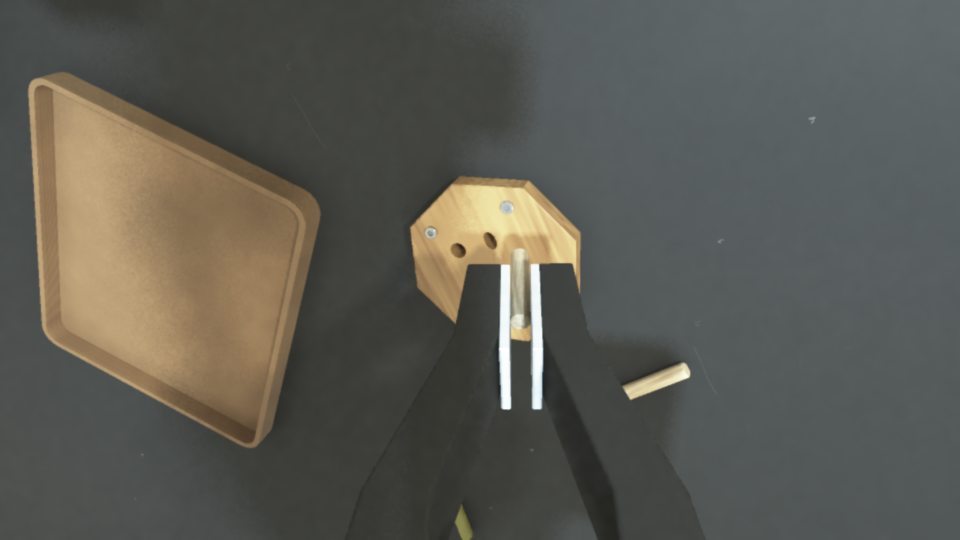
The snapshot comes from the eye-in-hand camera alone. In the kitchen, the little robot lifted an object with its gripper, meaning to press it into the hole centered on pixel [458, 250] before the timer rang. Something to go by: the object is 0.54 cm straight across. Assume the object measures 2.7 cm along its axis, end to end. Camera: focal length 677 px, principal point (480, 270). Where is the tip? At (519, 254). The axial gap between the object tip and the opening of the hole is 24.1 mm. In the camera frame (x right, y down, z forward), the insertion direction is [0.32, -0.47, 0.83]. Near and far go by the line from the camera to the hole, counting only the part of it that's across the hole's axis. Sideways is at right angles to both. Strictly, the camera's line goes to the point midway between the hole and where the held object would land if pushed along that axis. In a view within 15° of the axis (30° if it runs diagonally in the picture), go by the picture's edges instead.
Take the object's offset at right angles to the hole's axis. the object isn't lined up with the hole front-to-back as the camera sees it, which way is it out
forward, toward the camera
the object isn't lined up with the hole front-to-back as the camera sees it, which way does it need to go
back, away from the camera
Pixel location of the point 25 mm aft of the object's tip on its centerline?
(520, 316)
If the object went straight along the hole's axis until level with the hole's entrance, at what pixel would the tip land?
(540, 220)
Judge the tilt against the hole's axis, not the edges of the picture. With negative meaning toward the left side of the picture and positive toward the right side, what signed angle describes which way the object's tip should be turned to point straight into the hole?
+20°
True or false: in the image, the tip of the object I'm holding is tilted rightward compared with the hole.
False
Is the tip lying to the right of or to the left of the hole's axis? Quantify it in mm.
Right, 16.4 mm
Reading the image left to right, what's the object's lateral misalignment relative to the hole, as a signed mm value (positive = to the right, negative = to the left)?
+16.4 mm
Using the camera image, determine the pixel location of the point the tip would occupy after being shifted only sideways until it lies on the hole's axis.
(431, 285)
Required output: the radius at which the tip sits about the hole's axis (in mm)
31.9 mm
